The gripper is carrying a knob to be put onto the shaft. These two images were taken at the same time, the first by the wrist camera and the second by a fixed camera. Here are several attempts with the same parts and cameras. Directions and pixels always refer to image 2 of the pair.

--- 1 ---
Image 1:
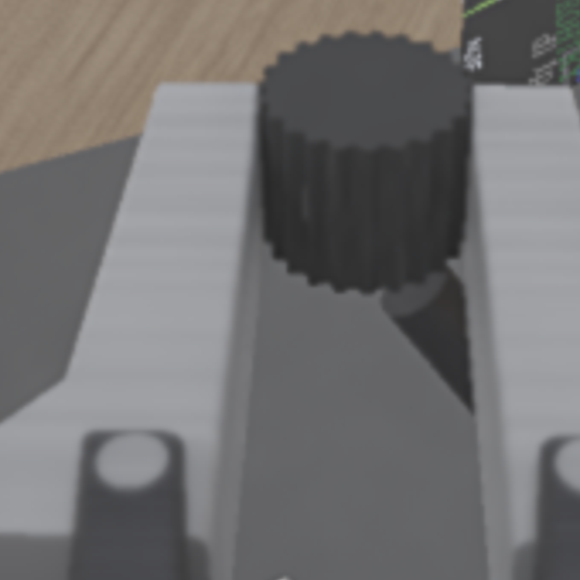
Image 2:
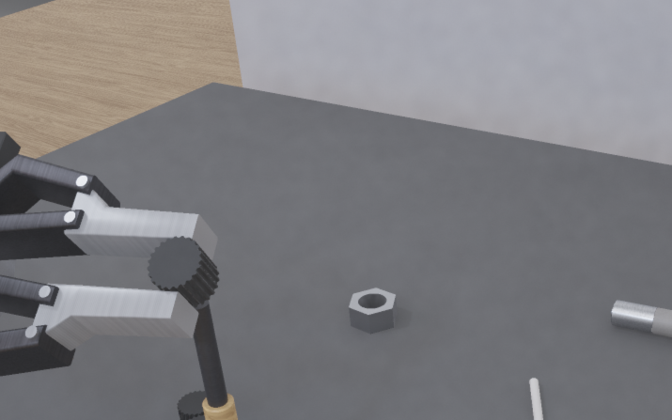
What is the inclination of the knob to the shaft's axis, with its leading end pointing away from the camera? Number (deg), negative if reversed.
30
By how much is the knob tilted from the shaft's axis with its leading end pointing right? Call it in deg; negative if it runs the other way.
17
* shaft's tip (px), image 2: (197, 303)
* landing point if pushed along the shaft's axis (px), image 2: (197, 303)
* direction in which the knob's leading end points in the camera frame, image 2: [0.33, 0.45, 0.83]

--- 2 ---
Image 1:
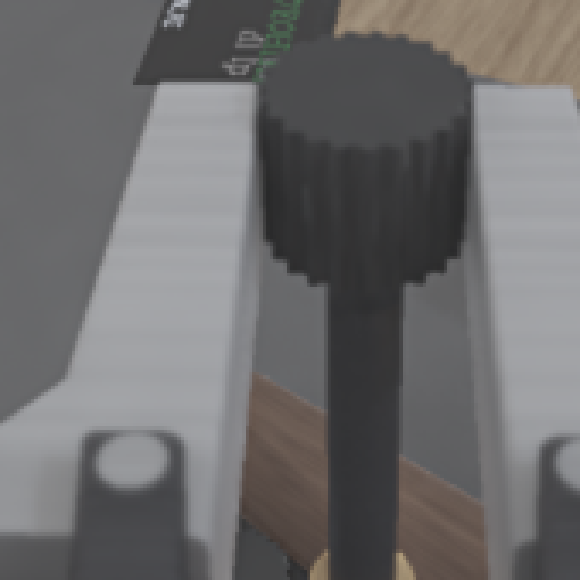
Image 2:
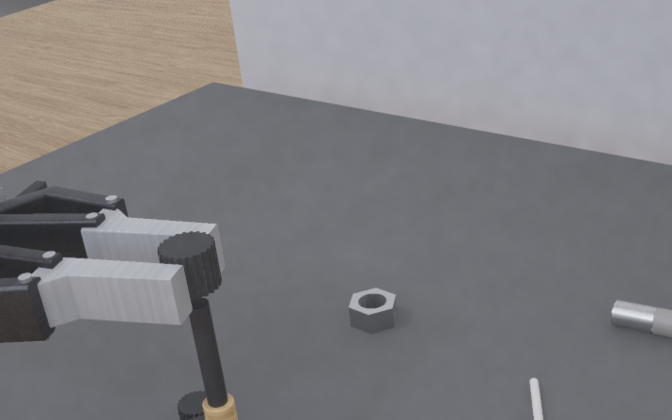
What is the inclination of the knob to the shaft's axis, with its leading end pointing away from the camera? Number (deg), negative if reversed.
0
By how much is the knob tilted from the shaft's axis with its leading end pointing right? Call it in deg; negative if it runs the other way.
0
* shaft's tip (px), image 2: (197, 303)
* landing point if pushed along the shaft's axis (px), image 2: (197, 303)
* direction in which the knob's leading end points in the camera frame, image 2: [0.15, 0.87, 0.47]
